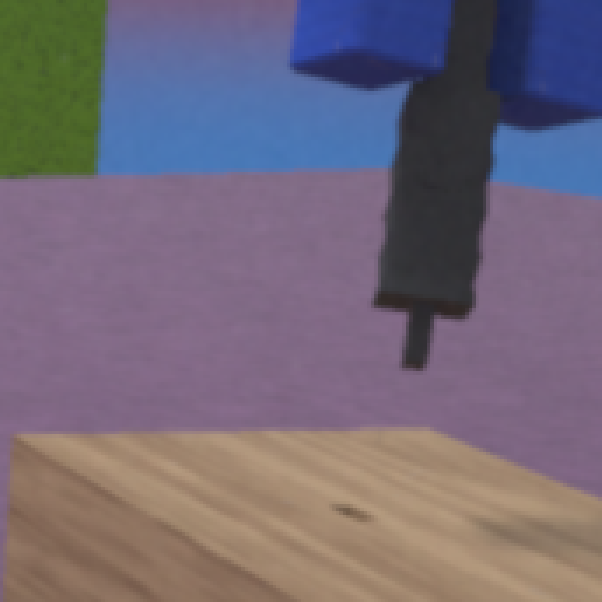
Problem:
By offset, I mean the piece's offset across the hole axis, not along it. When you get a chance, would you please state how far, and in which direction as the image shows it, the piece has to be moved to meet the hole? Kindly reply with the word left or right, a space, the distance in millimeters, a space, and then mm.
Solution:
left 4.8 mm

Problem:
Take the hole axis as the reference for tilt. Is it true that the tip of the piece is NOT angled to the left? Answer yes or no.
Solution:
no

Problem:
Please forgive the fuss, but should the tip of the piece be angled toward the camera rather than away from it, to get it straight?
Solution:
No

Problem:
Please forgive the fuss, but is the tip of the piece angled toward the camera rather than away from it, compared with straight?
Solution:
Yes

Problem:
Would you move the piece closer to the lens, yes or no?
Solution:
No

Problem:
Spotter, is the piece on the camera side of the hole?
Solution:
Yes

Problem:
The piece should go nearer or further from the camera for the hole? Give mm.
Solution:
Further, 4.0 mm.
